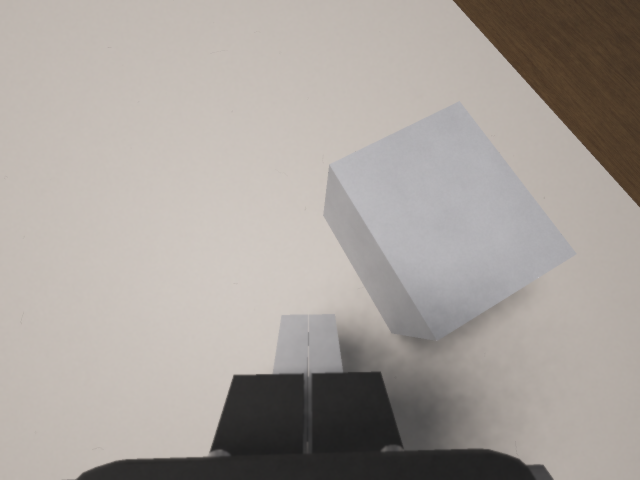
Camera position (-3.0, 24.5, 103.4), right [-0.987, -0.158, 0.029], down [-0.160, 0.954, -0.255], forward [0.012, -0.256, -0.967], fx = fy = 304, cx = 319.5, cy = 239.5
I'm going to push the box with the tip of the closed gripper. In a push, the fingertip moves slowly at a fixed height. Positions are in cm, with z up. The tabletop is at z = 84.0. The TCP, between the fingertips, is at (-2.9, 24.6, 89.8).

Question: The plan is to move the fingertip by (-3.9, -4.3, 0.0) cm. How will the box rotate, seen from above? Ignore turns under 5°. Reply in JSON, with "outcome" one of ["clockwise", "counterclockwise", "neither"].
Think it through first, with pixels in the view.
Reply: The push goes from (308, 323) to (406, 243).
In the view, it goes mostly right.
The center of mass is at (421, 230). Projected to the push's height, it's at (439, 216).
The push's line passes through the center of mass.
Pushing right, through the center of mass, slides it with almost no turn.
Answer: {"outcome": "neither"}
